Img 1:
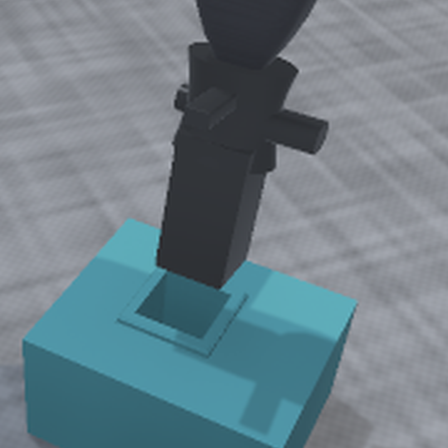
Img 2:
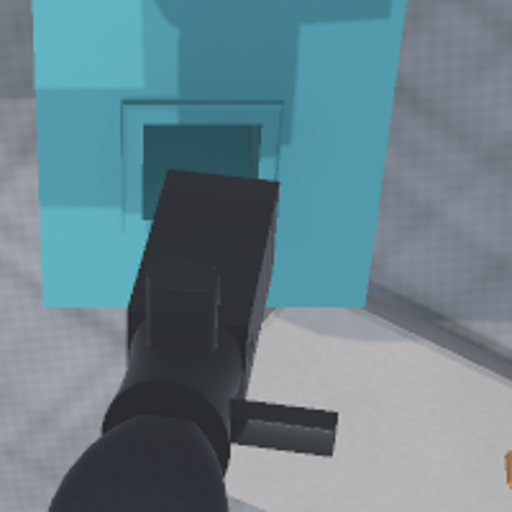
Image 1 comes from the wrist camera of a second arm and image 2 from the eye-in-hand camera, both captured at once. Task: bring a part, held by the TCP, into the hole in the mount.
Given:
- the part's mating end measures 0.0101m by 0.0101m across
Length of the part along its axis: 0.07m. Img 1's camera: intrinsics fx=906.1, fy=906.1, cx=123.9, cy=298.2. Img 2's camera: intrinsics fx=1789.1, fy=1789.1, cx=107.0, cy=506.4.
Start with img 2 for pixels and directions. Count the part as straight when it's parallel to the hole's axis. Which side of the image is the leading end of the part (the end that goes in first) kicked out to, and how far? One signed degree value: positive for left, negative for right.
-11°
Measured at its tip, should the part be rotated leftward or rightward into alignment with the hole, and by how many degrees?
Leftward, 11°
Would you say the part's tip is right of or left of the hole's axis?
Right
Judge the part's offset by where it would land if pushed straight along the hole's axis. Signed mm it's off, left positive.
-2 mm
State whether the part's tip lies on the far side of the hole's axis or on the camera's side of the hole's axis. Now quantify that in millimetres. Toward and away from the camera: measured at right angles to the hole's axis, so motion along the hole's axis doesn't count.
Camera's side, 2 mm
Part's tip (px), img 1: (201,264)
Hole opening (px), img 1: (183,303)
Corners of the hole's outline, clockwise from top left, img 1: (167,270), (231,294), (201,339), (134,312)
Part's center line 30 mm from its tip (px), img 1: (242,58)
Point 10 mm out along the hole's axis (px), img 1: (189,253)
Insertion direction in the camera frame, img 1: [-0.04, 0.73, 0.68]
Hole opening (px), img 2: (200,173)
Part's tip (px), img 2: (222,217)
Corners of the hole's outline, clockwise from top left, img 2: (143,124), (262,124), (254,219), (141,219)
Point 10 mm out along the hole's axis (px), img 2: (204,238)
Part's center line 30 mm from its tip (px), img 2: (165,446)
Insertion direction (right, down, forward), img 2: [0.00, -0.73, 0.69]
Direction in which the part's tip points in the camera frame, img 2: [0.19, -0.72, 0.67]
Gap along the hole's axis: 10 mm
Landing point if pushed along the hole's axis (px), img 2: (217,151)
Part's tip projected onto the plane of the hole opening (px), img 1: (194,315)
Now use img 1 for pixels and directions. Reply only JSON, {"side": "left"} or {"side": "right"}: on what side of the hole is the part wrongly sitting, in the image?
{"side": "right"}
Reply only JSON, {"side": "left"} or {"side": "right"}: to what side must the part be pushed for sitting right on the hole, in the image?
{"side": "left"}
